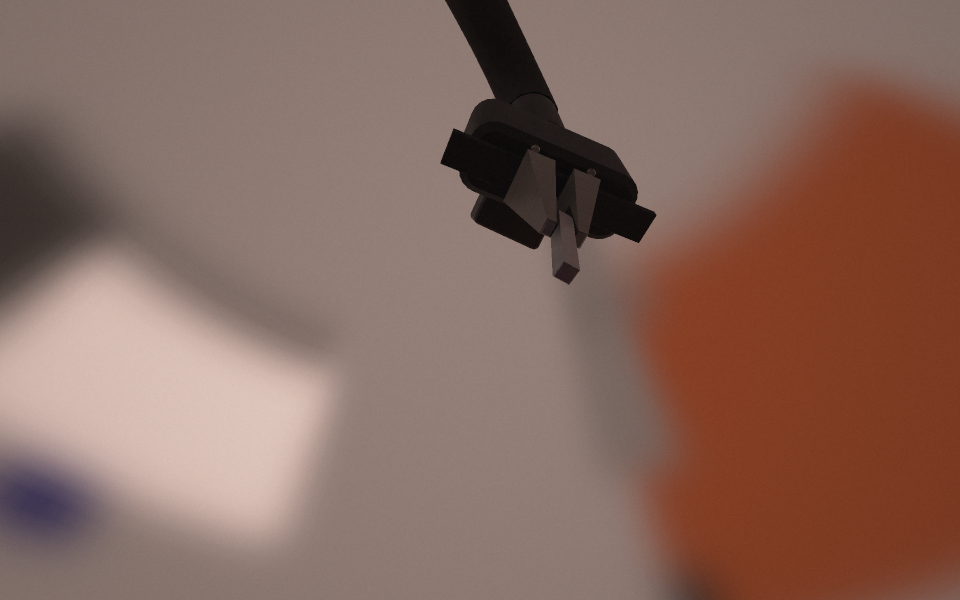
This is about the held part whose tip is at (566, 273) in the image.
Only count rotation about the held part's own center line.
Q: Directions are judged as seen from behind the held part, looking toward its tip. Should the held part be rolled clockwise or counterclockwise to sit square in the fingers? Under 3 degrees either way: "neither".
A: Clockwise
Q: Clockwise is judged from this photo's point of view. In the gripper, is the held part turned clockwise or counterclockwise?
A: Clockwise
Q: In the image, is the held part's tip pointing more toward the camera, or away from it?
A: Toward
